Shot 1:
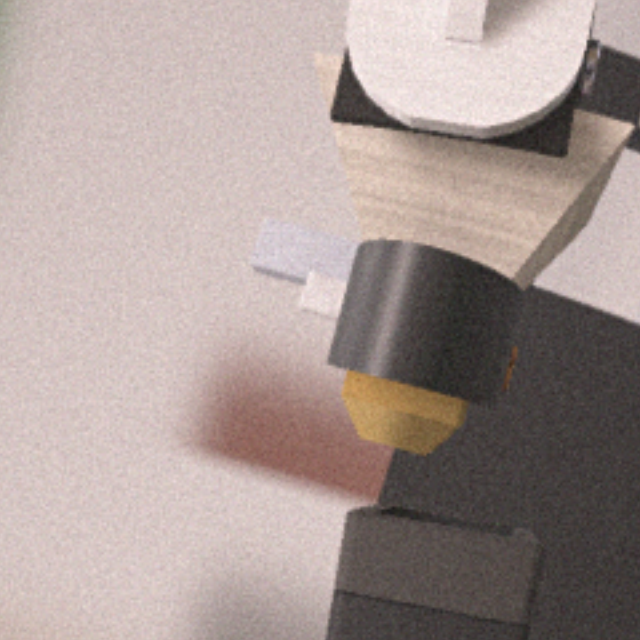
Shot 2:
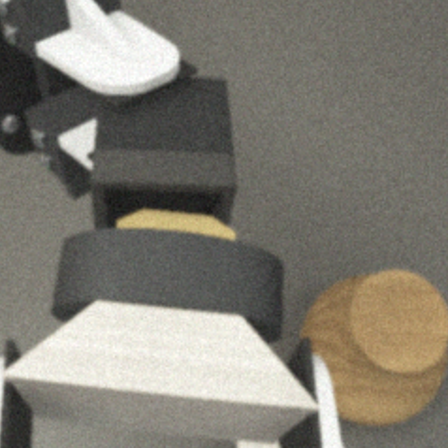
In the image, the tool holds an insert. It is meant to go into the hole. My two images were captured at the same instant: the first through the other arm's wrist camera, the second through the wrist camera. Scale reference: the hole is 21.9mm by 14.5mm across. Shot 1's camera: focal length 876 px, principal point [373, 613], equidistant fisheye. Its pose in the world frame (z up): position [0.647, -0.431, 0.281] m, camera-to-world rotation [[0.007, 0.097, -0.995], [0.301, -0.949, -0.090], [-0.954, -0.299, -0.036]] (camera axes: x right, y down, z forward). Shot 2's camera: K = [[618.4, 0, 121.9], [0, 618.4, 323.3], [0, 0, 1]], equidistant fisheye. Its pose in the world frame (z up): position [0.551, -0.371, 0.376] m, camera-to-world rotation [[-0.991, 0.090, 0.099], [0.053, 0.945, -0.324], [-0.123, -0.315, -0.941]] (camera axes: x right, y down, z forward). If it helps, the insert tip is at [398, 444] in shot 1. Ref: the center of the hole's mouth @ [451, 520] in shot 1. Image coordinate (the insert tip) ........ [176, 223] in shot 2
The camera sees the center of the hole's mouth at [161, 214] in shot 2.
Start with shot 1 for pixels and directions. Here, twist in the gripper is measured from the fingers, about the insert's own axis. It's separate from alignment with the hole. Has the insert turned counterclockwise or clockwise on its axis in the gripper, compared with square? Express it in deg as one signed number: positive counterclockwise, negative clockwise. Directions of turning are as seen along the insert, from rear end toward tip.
0
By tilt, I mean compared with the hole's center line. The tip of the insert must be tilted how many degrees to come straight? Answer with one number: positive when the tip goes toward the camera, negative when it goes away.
+5°
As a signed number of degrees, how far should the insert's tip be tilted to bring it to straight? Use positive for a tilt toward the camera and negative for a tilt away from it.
+5°
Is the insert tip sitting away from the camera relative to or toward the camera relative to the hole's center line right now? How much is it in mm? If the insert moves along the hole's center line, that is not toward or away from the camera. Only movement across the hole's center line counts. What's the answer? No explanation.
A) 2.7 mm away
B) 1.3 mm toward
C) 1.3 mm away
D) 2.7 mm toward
A
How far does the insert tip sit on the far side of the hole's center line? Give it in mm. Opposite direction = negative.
2.7
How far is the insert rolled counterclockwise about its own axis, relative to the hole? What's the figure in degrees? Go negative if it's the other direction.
0
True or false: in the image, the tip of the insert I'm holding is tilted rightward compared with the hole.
False
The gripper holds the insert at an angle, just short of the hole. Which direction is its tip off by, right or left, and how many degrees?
Left, 5 degrees
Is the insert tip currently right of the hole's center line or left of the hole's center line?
left
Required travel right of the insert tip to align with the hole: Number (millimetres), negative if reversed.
7.0
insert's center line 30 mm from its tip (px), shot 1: [468, 185]
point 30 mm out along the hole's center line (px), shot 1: [498, 249]
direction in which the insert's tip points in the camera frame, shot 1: [-0.25, 0.93, 0.26]
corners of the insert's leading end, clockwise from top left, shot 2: [144, 209], [211, 216], [206, 236], [143, 229]
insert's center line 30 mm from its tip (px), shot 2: [159, 390]
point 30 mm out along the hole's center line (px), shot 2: [160, 360]
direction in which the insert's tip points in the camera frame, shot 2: [0.12, -0.93, 0.35]
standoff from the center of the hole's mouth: 7.1 mm
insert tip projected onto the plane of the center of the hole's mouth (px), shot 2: [176, 191]
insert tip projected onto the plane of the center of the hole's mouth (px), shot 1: [387, 508]
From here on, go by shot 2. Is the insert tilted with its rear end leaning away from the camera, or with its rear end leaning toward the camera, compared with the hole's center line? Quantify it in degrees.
away, 5 degrees
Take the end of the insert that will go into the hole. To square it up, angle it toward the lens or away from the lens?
Away from the lens
